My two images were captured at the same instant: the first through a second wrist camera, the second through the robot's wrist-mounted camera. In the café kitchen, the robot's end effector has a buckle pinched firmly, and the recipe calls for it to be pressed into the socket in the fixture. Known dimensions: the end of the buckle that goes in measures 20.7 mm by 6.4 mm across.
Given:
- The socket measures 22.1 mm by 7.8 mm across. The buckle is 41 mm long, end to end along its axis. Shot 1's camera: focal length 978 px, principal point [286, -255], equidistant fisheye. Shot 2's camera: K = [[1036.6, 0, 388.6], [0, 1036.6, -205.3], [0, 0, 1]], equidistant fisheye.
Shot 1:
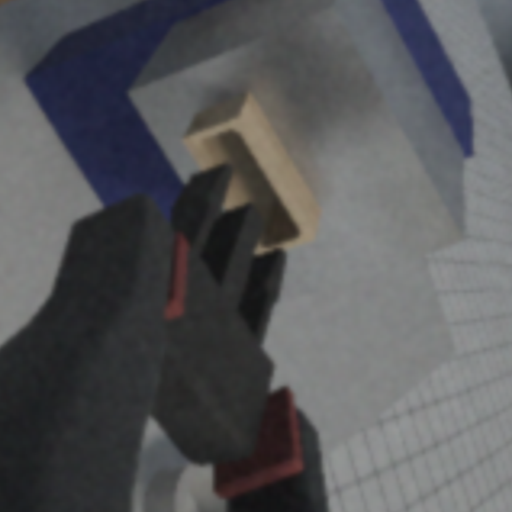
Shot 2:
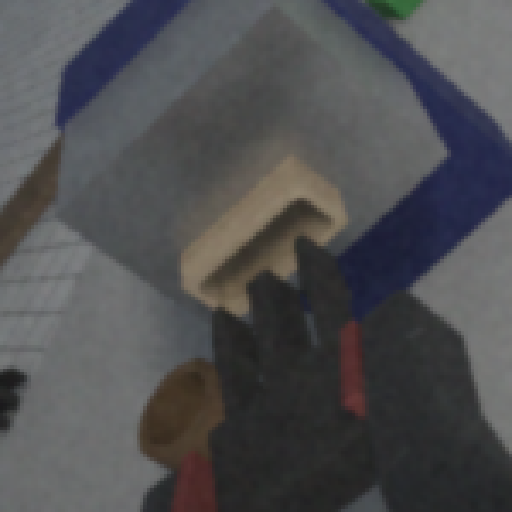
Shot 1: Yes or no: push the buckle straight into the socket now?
Yes. It's lined up and straight, so push it straight in.
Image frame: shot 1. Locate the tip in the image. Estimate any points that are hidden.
[240, 216]
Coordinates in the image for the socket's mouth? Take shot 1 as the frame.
[249, 190]
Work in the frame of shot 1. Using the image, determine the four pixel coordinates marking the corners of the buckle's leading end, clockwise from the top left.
[190, 174], [227, 161], [288, 256], [251, 268]
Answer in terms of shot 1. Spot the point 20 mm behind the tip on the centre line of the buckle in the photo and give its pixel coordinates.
[210, 297]
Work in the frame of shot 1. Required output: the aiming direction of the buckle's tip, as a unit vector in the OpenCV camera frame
[0.15, -0.12, 0.98]
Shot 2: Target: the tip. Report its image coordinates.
[271, 285]
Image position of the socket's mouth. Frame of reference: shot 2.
[265, 256]
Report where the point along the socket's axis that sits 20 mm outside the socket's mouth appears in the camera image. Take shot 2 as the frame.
[284, 342]
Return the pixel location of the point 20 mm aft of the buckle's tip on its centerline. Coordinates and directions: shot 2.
[292, 378]
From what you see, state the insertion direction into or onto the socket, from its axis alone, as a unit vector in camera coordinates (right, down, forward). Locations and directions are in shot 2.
[-0.22, -0.18, 0.96]
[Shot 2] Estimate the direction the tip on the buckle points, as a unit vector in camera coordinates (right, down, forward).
[-0.22, -0.18, 0.96]
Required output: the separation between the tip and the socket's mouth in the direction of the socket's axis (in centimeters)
0.7 cm
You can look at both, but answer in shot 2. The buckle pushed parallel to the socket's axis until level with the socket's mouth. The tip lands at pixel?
[265, 256]
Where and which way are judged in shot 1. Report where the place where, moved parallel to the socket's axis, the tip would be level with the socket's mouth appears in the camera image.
[249, 190]
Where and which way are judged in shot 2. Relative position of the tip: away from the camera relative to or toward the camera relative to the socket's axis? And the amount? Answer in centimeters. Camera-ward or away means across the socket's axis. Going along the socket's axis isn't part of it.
0.0 cm
